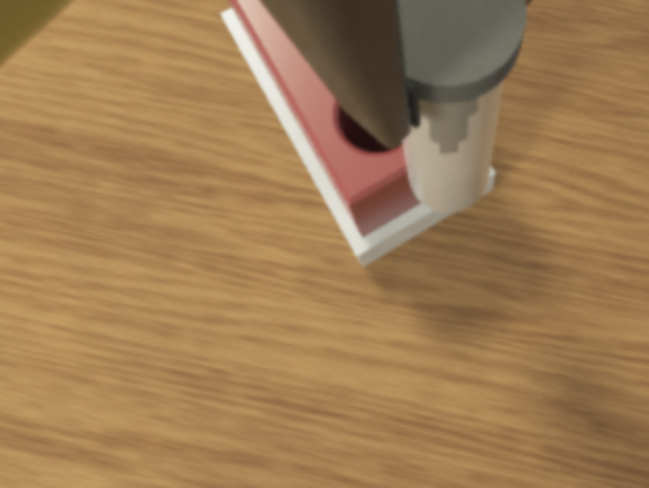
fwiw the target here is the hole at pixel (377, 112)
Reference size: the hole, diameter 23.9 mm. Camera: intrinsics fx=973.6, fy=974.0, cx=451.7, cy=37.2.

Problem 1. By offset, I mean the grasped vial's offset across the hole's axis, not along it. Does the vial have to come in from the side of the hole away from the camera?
No
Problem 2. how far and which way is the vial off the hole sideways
18.3 mm right
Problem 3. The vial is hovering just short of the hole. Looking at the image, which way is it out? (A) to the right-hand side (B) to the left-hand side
A
